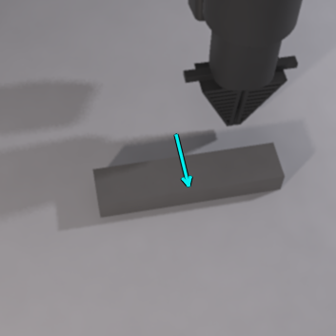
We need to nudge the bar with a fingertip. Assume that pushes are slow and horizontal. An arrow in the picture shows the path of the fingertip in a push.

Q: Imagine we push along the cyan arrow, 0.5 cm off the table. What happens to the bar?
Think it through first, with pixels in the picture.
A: The push goes from (176, 135) to (188, 185).
In the picture, it goes mostly down.
The center of mass is at (188, 179). Projected to the push's height, it's at (187, 183).
The push's line passes through the center of mass.
Pushing down, through the center of mass, slides it with almost no turn.
Answer: It slides along with almost no turn.
